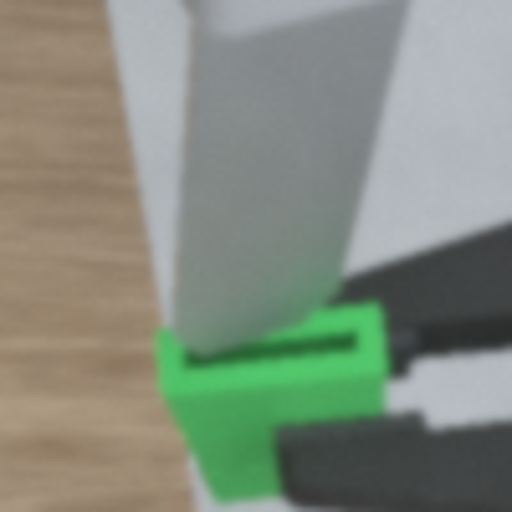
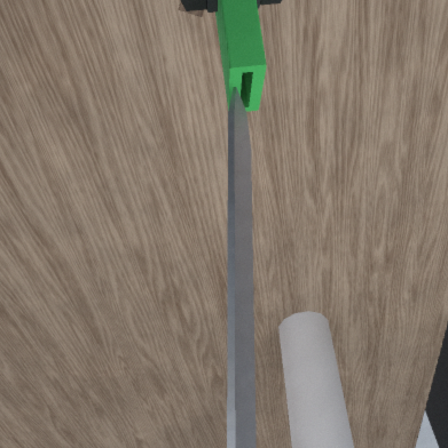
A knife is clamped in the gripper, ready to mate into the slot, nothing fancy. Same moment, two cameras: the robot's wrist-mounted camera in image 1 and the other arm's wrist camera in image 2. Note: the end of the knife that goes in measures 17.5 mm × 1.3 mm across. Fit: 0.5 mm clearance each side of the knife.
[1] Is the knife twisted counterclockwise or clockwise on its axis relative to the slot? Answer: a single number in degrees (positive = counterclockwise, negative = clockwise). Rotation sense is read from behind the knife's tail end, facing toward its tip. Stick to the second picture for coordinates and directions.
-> +13
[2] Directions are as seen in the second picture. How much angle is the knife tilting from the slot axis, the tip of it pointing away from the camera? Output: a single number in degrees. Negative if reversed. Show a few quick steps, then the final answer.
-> If it were straight, the knife would be seen about 67° from end-on
It's seen about 59° from end-on
Its tail end leans 67 - 59 = 8° towards the camera, so its tip points away from the camera
Answer: +8
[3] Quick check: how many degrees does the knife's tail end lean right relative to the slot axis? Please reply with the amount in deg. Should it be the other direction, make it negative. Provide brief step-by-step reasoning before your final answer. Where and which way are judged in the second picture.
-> Tip at (240,99)
50 mm back along its center line: (242,338)
If it were straight, that would be at (273,336)
The difference has a component of 29.8 px left
At about 5.32 px/mm, that's 29.8 / 5.32 = 5.6 mm
Its tail end leans asin(5.6 / 50) = 6° that way, so its tip points right
Answer: -6
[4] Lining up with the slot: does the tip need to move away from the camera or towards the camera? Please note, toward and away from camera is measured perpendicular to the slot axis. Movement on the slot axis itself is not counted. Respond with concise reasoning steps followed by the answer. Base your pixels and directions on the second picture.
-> The second picture: tip at (240,99), slot at (245,91)
The first picture: tip at (251,338), slot at (270,350)
Let g be the gap along the axis, d the offset away from the second picture's camera, and s the offset to the right in the second picture
s ≈ -1.5 mm
In the second picture it looks 1.7 mm out along the axis: 0.91 g + 0.4 d = 1.7
In the first picture it looks -1.7 mm across the axis (right is positive): -1.0 d - 0.03 s = -1.7
Solving: g = 1.1 mm, d = 1.7 mm
Answer: towards
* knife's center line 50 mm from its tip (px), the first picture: (286,119)
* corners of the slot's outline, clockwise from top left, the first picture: (181,349), (357,330), (360,350), (183,370)
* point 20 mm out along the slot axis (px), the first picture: (259,303)
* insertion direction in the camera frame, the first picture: [-0.05, 0.22, 0.97]
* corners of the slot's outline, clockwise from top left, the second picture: (242,72), (253,71), (248,107), (239,108)
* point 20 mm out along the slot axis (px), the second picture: (258,180)
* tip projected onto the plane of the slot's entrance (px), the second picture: (239,95)
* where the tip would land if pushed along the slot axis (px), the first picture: (251,340)
